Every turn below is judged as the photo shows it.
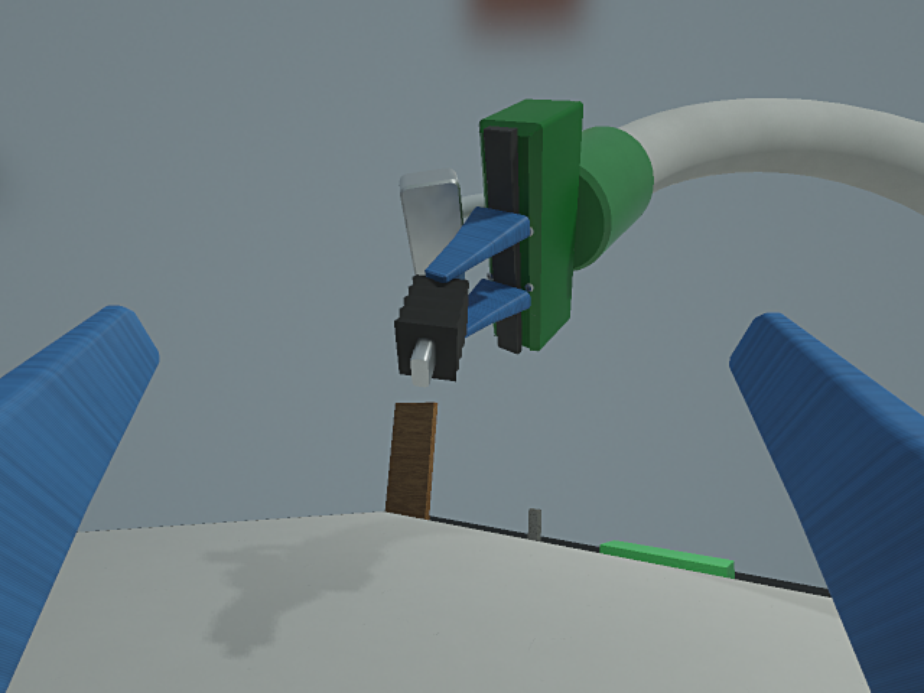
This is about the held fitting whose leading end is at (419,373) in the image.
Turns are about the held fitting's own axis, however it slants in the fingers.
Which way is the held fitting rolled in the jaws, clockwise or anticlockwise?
Clockwise
